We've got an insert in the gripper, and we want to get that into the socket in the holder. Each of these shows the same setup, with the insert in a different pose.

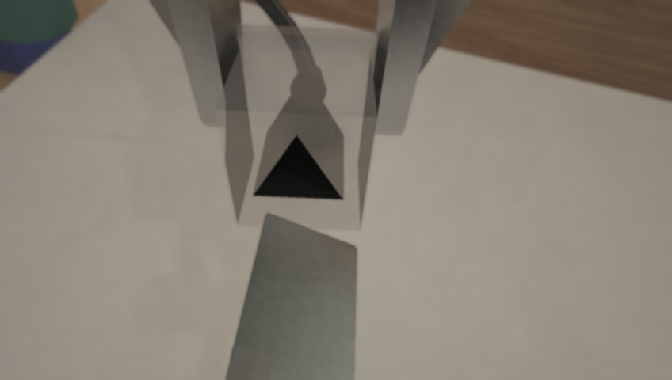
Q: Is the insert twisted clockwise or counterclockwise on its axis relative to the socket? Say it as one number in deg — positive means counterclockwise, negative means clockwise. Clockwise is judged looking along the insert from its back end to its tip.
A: 34

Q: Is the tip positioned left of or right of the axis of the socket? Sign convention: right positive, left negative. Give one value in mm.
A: 1.5

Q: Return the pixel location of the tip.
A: [301, 243]

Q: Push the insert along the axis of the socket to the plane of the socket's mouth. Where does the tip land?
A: [306, 187]

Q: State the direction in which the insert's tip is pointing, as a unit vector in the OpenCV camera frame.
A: [0.07, -0.71, 0.70]

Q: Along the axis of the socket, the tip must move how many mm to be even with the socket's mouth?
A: 10.6 mm

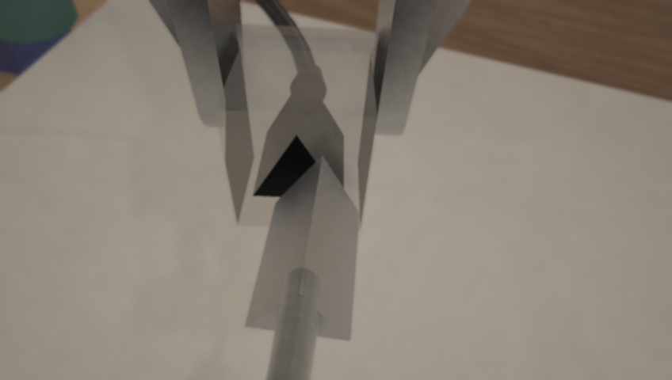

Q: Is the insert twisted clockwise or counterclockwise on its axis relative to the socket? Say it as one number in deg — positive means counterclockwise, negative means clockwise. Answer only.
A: -3

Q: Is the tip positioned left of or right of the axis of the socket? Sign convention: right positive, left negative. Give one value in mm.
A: 3.3

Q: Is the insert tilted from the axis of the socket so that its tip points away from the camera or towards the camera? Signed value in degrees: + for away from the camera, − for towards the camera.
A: -5

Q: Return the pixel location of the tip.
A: [319, 190]

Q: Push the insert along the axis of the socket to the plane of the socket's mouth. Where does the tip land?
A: [320, 180]

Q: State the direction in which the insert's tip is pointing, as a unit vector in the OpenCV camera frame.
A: [0.11, -0.76, 0.64]

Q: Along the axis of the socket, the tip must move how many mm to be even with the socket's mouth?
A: 2.0 mm

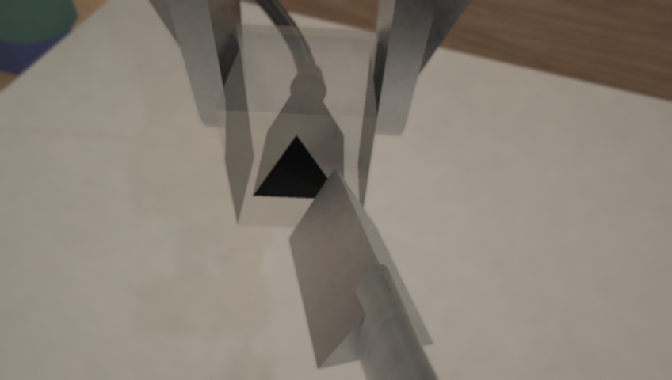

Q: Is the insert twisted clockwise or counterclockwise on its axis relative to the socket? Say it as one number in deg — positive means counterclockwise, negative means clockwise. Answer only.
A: 0

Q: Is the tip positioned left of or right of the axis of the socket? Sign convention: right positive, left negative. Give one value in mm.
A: 5.4

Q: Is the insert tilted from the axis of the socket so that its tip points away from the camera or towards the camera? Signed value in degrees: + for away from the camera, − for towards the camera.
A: 9

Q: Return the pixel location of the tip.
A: [333, 210]

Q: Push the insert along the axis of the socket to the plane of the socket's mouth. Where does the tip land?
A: [334, 180]

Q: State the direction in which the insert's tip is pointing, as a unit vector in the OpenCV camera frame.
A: [-0.23, -0.60, 0.77]

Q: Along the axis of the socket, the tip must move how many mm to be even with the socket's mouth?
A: 6.0 mm

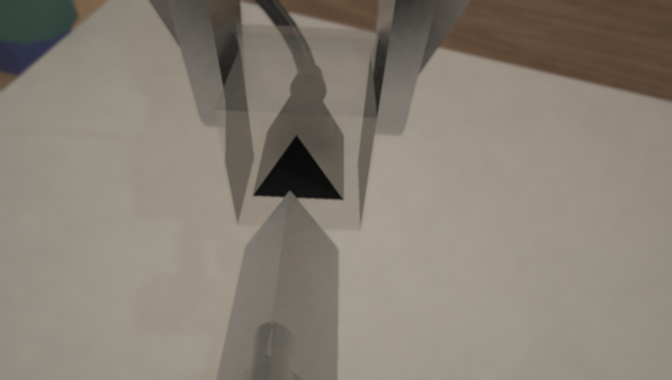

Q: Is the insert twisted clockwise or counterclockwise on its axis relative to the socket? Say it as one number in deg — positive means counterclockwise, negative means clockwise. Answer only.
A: 0

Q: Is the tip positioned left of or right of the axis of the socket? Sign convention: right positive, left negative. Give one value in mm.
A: 0.0

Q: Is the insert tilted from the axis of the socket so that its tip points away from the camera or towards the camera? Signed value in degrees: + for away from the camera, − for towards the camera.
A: 0

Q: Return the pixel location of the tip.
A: [291, 228]

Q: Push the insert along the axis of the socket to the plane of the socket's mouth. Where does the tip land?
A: [297, 179]

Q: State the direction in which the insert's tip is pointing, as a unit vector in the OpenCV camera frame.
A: [0.03, -0.71, 0.70]

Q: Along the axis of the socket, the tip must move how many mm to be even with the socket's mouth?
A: 9.4 mm

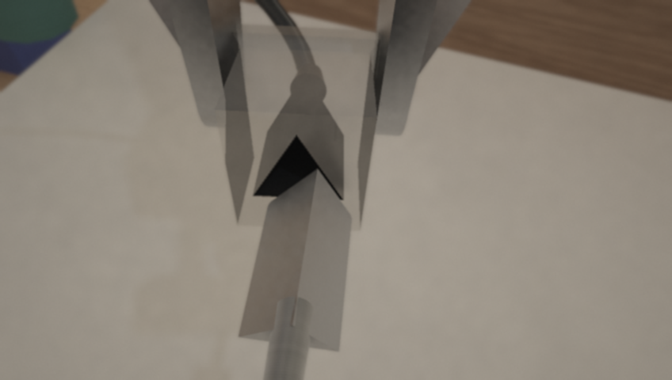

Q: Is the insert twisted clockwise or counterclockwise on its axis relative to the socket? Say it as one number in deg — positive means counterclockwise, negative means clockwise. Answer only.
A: -6

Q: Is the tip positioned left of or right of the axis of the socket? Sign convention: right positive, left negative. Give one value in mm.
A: 2.4

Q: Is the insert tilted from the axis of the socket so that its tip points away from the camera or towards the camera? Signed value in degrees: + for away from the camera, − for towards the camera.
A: -14

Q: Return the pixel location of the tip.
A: [312, 196]

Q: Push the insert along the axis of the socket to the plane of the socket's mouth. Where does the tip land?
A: [314, 181]

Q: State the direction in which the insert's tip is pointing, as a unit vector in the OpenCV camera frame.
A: [0.12, -0.85, 0.52]

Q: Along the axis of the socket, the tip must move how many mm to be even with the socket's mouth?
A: 3.1 mm

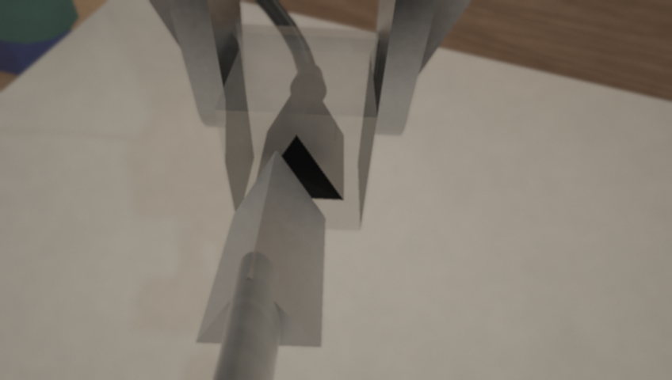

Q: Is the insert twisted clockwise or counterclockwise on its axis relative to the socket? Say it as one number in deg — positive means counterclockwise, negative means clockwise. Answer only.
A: 0

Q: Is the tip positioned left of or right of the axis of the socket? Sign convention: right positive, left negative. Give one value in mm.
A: -2.3

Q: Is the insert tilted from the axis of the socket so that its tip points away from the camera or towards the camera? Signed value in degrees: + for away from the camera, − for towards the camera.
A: 6

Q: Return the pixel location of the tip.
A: [278, 193]

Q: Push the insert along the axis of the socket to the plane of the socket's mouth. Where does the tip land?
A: [283, 167]

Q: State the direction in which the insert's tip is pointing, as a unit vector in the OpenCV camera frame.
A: [0.02, -0.64, 0.77]

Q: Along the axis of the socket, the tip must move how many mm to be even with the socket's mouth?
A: 5.3 mm

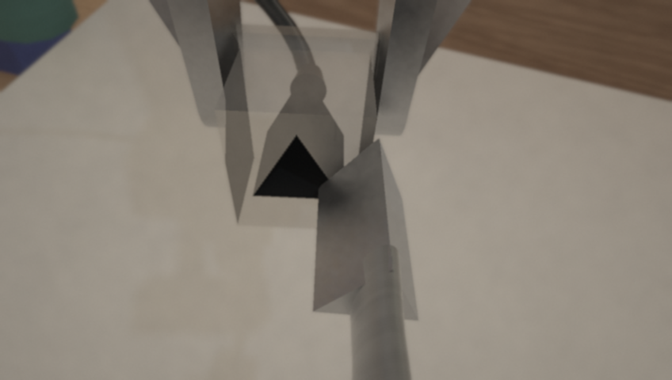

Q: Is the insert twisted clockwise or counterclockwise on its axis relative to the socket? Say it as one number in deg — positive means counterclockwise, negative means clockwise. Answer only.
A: -7

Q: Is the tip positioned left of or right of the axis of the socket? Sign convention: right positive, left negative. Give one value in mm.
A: 10.0

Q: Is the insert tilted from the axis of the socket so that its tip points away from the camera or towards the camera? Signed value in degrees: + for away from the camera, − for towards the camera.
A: -4

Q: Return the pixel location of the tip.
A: [366, 174]

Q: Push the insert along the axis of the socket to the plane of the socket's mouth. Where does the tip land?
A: [366, 172]

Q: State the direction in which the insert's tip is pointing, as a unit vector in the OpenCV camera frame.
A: [0.02, -0.76, 0.66]

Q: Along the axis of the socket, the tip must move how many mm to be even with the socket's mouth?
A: 0.5 mm

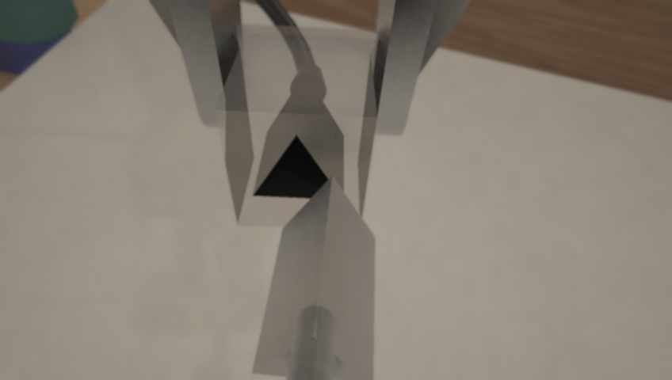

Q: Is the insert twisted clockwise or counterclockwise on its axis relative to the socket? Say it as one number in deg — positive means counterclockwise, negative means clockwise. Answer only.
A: 0

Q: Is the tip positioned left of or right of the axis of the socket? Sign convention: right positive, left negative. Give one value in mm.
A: 4.8

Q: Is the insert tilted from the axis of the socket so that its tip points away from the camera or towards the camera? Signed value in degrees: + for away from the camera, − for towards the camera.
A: -2

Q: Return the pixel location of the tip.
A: [330, 213]

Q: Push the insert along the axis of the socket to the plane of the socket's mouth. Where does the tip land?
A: [331, 173]

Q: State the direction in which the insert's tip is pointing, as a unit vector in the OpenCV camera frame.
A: [0.09, -0.73, 0.67]

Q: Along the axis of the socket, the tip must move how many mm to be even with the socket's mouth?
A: 7.8 mm
